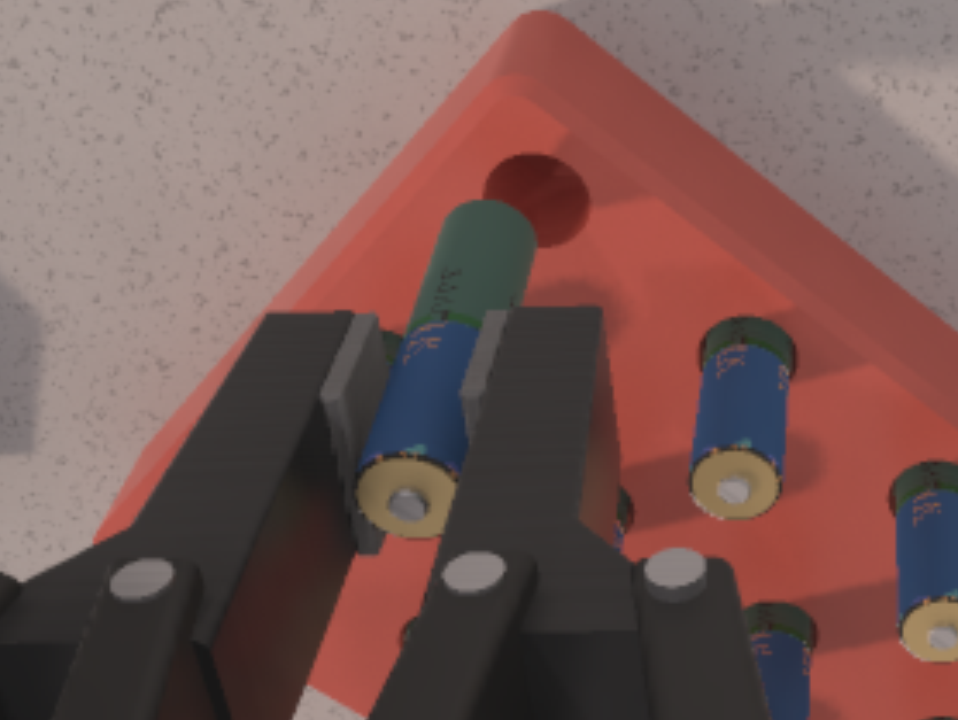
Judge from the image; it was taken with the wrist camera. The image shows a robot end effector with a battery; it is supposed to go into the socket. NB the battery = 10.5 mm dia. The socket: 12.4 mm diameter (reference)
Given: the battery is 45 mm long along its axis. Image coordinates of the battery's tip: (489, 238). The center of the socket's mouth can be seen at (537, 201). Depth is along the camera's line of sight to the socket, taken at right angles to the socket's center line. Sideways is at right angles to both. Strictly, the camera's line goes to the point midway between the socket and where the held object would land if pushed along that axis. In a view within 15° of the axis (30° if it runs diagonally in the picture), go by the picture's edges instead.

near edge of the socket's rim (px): (552, 156)
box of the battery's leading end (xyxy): [443, 199, 535, 276]
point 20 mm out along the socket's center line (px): (508, 290)
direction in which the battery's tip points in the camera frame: [-0.01, -0.61, 0.80]
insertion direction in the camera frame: [-0.01, -0.56, 0.83]
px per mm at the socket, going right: 8.9
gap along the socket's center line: 10.4 mm
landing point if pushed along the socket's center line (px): (505, 193)
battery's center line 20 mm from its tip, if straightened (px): (455, 335)
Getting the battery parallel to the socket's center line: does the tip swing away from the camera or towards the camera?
away
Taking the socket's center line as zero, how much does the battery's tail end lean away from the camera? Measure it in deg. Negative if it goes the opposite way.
+3
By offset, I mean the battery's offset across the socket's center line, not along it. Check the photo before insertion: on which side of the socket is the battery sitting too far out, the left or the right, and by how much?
The left, 3.7 mm
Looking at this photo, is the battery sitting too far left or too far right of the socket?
It's sitting too far left.
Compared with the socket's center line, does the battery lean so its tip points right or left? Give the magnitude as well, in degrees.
1° left
